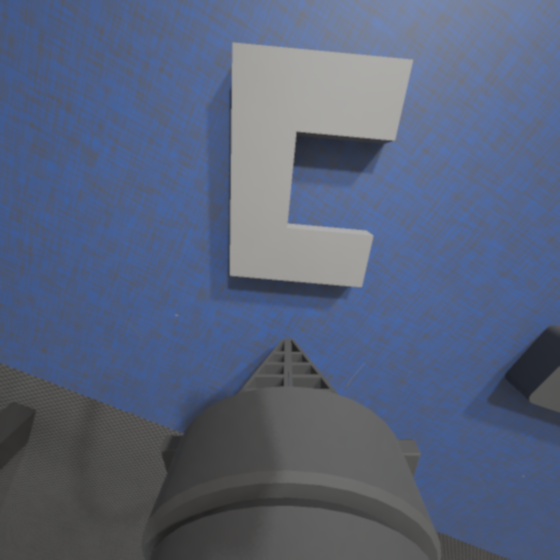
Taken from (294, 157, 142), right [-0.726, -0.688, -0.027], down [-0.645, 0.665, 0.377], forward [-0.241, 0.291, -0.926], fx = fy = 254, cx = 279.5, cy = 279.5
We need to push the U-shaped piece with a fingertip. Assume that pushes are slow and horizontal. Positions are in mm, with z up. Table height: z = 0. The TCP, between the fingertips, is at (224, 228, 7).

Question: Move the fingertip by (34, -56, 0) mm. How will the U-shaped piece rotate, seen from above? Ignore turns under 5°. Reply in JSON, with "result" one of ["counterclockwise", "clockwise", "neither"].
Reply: {"result": "counterclockwise"}

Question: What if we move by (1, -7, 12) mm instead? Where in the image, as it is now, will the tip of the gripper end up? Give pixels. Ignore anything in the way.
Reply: (295, 347)

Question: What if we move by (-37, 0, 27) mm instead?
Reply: (333, 410)

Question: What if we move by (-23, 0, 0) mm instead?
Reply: (312, 364)

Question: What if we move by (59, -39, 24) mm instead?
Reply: (254, 248)

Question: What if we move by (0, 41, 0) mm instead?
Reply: (246, 379)
